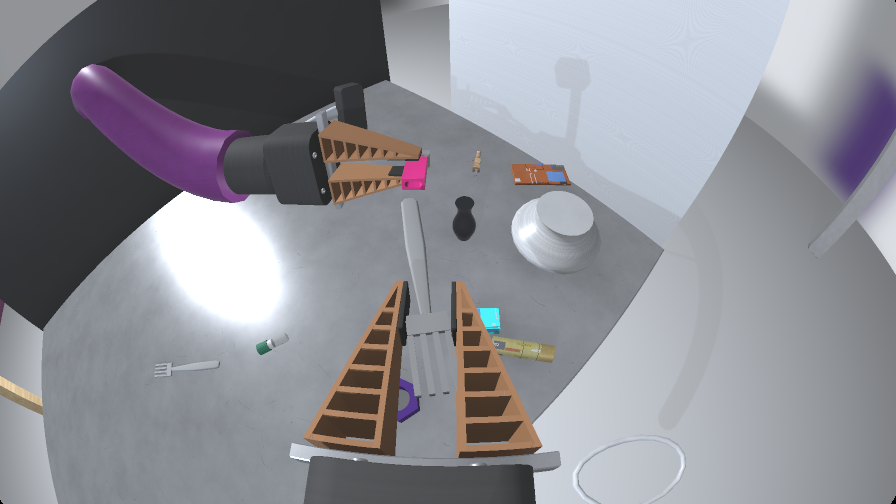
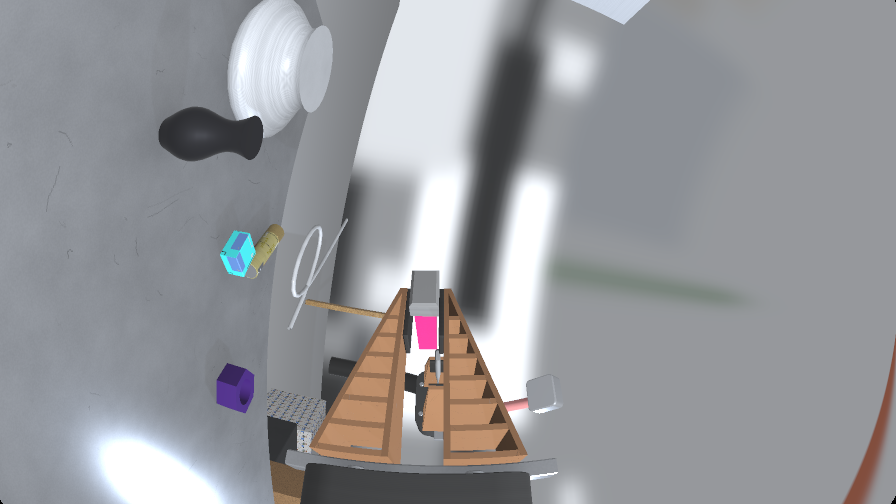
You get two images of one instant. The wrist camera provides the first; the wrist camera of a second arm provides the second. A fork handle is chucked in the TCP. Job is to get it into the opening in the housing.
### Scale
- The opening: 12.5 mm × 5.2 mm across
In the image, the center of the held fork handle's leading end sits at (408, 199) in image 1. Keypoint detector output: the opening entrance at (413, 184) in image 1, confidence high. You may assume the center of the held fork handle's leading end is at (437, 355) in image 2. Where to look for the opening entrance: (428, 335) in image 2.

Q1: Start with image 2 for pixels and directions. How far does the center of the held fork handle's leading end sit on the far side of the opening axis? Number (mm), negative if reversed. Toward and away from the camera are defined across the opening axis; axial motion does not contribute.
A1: -0.4

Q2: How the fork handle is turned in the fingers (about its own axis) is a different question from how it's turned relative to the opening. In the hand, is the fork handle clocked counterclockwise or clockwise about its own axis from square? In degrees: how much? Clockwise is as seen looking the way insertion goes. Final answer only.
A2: 0°

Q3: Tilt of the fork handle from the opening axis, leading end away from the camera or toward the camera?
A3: Toward
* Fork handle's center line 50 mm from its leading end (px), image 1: (416, 252)
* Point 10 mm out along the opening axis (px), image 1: (411, 191)
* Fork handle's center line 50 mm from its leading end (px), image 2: (437, 370)
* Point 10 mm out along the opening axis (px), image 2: (428, 343)
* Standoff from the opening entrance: 27.0 mm
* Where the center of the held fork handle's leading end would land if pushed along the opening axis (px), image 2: (437, 335)
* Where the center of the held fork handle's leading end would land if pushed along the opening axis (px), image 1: (412, 178)
